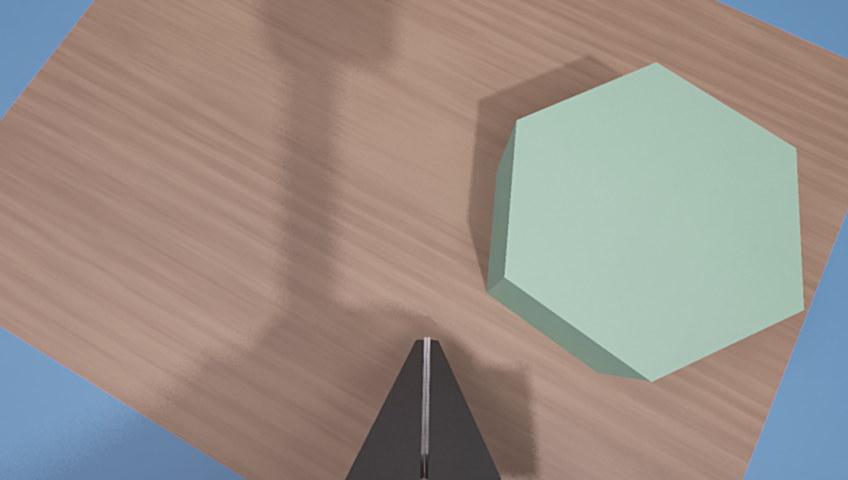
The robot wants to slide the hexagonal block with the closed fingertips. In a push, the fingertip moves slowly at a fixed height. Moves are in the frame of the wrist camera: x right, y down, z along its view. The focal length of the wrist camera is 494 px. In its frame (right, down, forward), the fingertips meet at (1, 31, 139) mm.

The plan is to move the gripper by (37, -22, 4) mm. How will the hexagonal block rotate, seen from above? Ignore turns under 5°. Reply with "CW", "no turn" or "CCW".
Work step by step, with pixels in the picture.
The push goes from (426, 348) to (553, 271).
In the picture, it goes mostly right.
The center of mass is at (624, 228). Projected to the push's height, it's at (612, 235).
The push's line passes through the center of mass.
Pushing right, through the center of mass, slides it with almost no turn.
Answer: no turn

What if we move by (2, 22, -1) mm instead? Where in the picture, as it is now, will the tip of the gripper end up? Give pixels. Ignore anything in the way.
(435, 428)

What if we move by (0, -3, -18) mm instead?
(427, 353)
